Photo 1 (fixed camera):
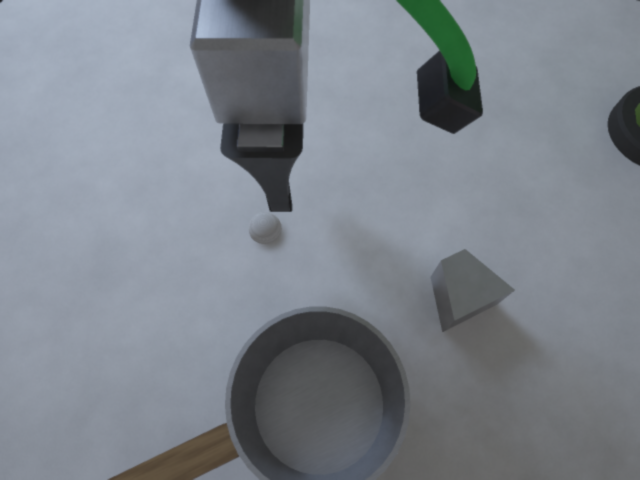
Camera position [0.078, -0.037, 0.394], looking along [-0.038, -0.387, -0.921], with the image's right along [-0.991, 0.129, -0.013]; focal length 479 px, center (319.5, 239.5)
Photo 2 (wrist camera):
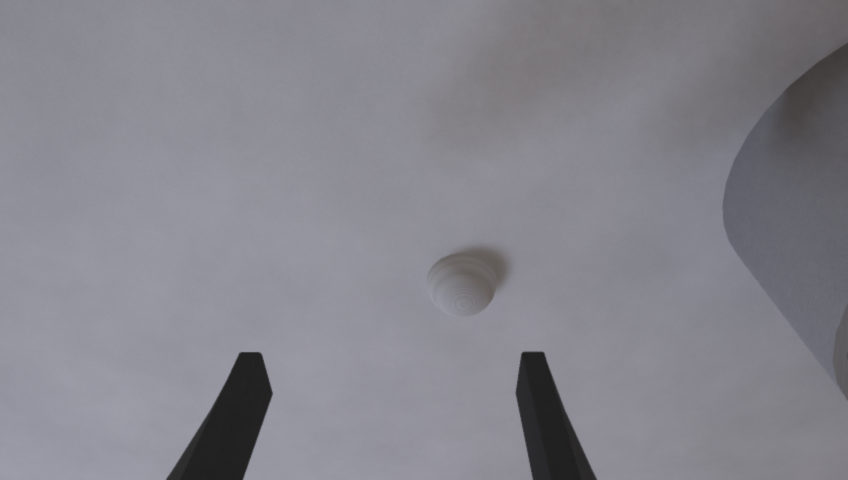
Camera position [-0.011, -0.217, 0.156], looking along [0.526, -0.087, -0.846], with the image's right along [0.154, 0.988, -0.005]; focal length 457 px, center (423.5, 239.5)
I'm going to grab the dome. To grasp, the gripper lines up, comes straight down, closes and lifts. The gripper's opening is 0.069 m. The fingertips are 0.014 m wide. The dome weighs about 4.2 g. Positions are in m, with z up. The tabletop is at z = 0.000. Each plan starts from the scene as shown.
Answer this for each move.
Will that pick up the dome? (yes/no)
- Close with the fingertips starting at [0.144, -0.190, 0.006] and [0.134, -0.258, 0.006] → no
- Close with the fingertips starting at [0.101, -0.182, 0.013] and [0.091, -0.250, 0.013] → no
